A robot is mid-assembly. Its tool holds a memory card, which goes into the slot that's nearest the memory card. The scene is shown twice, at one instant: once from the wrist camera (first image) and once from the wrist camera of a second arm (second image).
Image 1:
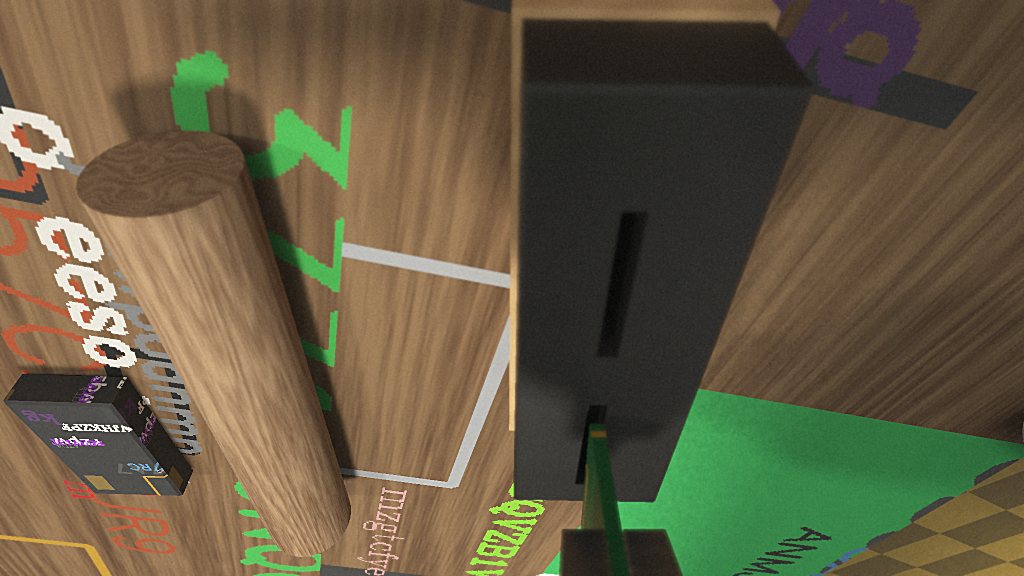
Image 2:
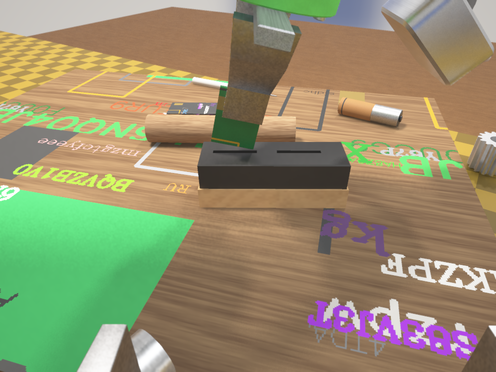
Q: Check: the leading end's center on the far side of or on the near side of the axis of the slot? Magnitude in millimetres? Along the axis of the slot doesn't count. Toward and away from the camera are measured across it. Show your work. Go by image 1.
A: Image 1: leading end at (591, 477), slot at (589, 448)
Image 2: leading end at (232, 144), slot at (234, 151)
Let g be the gap along the axis, d the offset away from image 1's camera, and s the offset to the right in image 1
s ≈ -0.1 mm
In image 1 it looks 4.5 mm out along the axis: 0.87 g + 0.5 d = 4.5
In image 2 it looks -1.3 mm across the axis (right is positive): -1.0 d + 0.07 s = -1.3
Solving: g = 4.4 mm, d = 1.3 mm
So: 1.3 mm to the far side
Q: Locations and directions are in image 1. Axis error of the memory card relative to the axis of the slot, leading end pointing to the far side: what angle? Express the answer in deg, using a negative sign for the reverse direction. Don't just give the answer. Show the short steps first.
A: Leading end at (591, 477)
10 mm back along its center line: (598, 532)
If it were straight, that would be at (596, 540)
The difference has a component of 6.1 px to the near side
At about 2.82 px/mm, that's 6.1 / 2.82 = 2.2 mm
Its tail end leans asin(2.2 / 10) = 13° that way, so its leading end points to the far side
So: 13
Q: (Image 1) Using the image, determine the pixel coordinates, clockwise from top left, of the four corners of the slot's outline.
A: (588, 404), (607, 405), (591, 484), (574, 484)
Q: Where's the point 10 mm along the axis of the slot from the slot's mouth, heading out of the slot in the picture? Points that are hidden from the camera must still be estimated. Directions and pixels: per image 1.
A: (594, 507)
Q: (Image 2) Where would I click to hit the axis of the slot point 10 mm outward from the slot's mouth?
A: (234, 135)
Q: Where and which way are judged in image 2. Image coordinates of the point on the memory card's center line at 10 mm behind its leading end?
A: (235, 129)
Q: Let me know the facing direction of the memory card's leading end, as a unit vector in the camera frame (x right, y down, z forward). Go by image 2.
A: [-0.21, 0.79, 0.58]
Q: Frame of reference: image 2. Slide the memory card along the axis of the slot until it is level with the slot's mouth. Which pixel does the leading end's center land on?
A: (232, 151)
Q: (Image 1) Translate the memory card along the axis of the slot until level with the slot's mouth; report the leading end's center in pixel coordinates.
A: (589, 452)
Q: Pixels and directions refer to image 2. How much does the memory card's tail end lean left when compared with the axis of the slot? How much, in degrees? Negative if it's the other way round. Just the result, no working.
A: -13
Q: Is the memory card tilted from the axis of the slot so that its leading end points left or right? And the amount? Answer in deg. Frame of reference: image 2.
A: 13° left
